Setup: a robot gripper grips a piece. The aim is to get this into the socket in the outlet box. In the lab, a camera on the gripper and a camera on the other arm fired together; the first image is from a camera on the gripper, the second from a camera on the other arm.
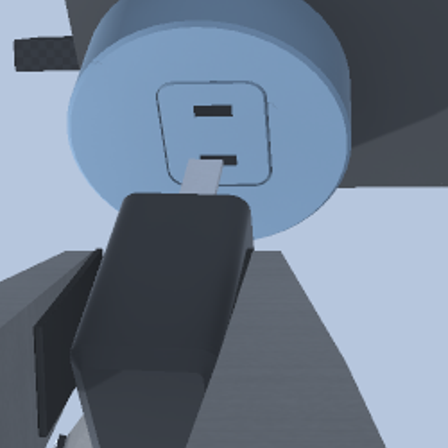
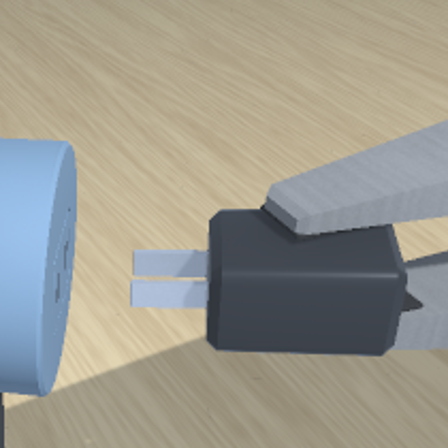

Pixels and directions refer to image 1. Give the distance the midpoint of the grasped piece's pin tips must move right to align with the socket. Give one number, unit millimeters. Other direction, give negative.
-0.3
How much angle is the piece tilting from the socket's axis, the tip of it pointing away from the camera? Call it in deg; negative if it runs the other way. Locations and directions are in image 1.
1.1
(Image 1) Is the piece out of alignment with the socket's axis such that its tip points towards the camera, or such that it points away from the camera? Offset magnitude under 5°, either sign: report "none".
none
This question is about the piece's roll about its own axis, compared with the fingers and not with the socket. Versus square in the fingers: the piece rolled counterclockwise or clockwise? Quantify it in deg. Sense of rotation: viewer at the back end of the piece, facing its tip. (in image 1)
1.7° counterclockwise
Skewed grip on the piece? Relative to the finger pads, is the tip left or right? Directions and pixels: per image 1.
Right
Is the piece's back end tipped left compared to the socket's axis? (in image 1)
Yes
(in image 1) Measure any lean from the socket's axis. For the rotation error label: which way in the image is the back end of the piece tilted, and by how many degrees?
Left, 3.4°
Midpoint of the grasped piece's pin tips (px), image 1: [209, 187]
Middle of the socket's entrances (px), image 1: [215, 136]
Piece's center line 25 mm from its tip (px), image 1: [186, 281]
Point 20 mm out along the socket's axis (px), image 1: [205, 202]
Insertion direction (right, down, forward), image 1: [0.02, -0.63, 0.78]
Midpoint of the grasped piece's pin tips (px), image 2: [131, 277]
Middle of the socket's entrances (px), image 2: [61, 271]
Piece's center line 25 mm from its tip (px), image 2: [247, 279]
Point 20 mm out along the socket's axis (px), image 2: [150, 278]
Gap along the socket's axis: 15.8 mm
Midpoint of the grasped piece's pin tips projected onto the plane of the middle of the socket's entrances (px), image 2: [61, 272]
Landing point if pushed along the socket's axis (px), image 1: [217, 135]
